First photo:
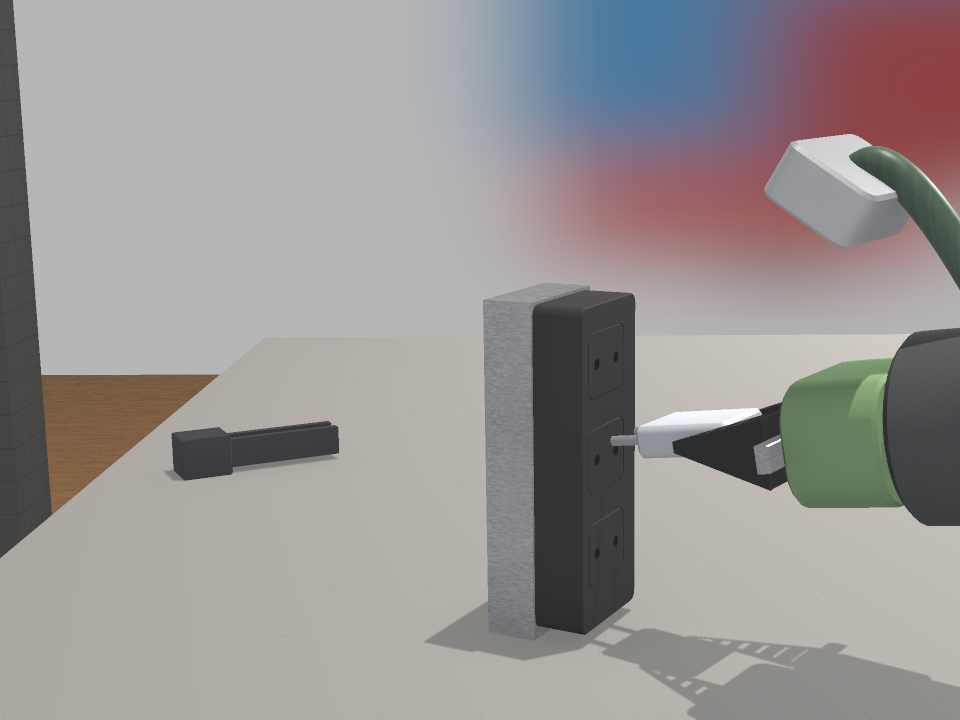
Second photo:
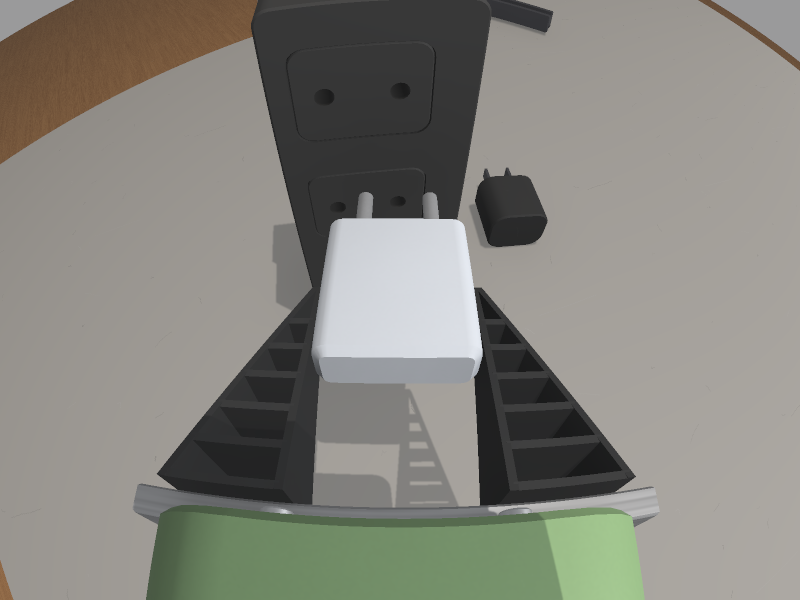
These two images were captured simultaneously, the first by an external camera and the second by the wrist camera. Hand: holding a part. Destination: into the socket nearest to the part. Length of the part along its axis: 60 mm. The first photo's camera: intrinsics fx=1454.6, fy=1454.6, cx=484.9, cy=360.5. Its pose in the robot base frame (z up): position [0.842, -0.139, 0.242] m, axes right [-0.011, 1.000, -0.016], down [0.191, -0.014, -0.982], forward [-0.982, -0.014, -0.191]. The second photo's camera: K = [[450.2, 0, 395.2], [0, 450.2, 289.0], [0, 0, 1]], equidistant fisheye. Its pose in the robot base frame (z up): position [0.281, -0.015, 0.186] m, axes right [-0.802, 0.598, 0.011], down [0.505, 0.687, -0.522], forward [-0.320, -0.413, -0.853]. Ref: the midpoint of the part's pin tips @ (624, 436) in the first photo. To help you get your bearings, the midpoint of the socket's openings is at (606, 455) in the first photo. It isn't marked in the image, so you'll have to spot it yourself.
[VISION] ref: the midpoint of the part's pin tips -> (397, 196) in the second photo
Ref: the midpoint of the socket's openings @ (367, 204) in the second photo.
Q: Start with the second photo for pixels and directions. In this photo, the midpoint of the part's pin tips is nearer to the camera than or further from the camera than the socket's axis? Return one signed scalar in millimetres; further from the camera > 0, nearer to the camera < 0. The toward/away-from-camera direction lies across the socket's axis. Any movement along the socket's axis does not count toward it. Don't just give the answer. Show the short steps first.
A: The second photo: tip at (397, 196), socket at (367, 204)
The first photo: tip at (624, 436), socket at (606, 455)
Let g be the gap along the axis, d the offset away from the second photo's camera, and s the offset to the right in the second photo
s ≈ 9.4 mm
In the second photo it looks -1.2 mm out along the axis: 0.74 g + 0.67 d - 0.03 s = -1.2
In the first photo it looks -9.1 mm across the axis (down is positive): 0.93 d - 0.37 s = -9.1
Solving: g = 4.2 mm, d = -6.0 mm
=> -6.0
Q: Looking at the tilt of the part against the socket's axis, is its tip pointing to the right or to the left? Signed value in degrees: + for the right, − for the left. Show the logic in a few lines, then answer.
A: Tip at (397, 196)
50 mm back along its center line: (397, 333)
If it were straight, that would be at (425, 350)
The difference has a component of 26.3 px to the left
At about 4.35 px/mm, that's 26.3 / 4.35 = 6.0 mm
Its tail end leans asin(6.0 / 50) = 7° that way, so its tip points to the right
=> +7
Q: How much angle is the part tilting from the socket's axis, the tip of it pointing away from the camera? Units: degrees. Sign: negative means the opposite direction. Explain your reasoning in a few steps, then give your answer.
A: If it were straight, the part would be seen about 47° from end-on
It's seen about 37° from end-on
Its tail end leans 47 - 37 = 10° nearer to the camera, so its tip points further from the camera
=> +10
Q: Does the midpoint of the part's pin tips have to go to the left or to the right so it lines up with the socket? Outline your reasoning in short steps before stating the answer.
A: Tip at (397, 196), socket at (367, 204)
Gap along the axis ≈ 4.3 mm
Pushed straight in, it lands at (395, 186)
Its miss has a component of 30.4 px to the right
Scale that way ≈ 3.23 px/mm
Offset = 30.4 / 3.23 = 9.4 mm
=> Left
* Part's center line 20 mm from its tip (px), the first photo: (663, 434)
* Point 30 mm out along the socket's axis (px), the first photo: (670, 463)
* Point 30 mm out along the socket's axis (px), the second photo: (378, 284)
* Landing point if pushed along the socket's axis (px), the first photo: (615, 435)
